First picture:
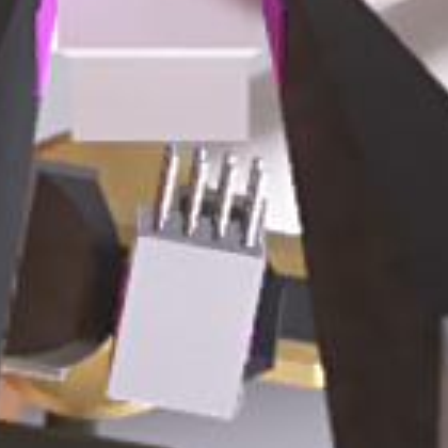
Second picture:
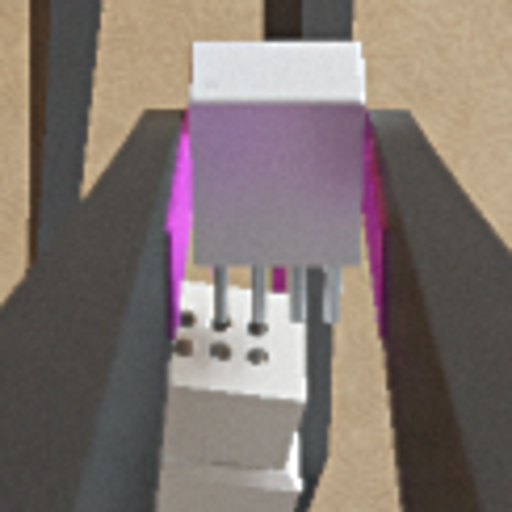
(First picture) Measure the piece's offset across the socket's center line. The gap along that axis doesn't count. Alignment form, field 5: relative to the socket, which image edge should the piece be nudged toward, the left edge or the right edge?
Left edge
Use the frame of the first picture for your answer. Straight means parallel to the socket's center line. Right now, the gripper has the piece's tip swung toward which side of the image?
Right
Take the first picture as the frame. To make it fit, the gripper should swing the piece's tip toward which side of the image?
Left
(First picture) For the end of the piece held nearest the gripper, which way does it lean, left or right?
left
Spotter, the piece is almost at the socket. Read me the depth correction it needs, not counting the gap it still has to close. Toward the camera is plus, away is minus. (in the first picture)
-1.2 mm
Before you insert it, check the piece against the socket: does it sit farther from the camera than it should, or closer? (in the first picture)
Closer
